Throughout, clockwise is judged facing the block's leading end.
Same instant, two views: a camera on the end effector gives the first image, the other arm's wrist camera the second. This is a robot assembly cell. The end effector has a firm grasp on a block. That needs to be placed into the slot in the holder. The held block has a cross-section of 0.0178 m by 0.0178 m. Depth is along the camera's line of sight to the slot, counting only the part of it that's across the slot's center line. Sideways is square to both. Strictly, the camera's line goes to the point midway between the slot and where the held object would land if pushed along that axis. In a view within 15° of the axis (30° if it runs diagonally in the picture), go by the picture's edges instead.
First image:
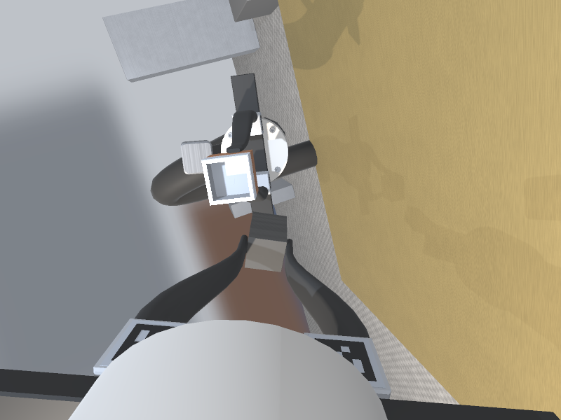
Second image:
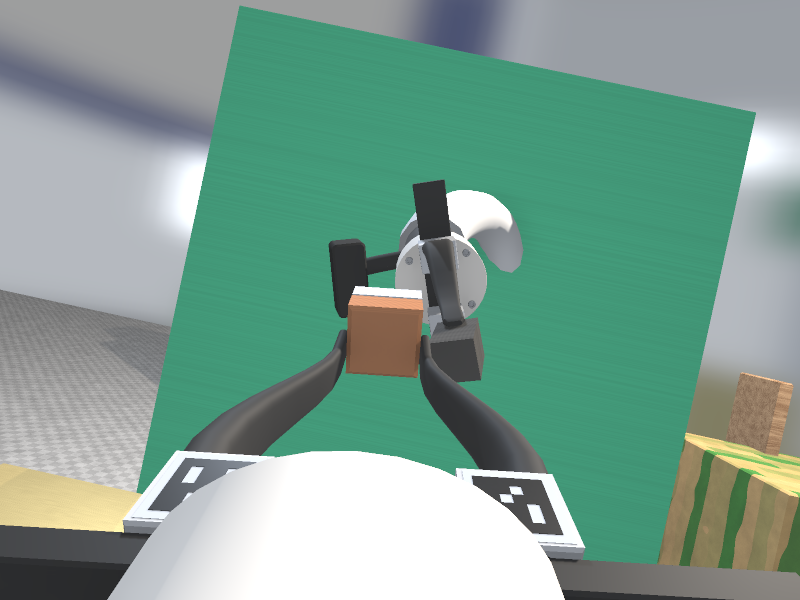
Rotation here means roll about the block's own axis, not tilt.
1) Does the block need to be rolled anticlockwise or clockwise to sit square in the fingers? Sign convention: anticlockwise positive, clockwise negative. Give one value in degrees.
-4.2
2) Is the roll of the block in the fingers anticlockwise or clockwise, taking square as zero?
anticlockwise
